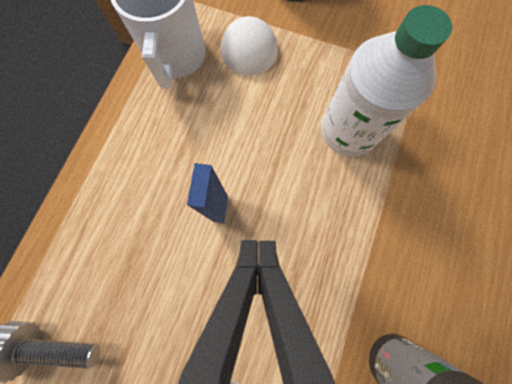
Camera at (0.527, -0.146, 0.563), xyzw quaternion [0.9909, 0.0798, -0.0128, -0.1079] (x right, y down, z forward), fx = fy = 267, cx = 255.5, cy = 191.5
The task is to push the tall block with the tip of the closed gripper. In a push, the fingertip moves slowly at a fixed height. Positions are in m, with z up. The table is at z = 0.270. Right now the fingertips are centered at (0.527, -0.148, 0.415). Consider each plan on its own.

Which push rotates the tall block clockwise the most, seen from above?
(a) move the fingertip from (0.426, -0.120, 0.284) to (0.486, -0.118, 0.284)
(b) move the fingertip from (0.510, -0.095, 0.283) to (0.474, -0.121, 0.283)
(b)
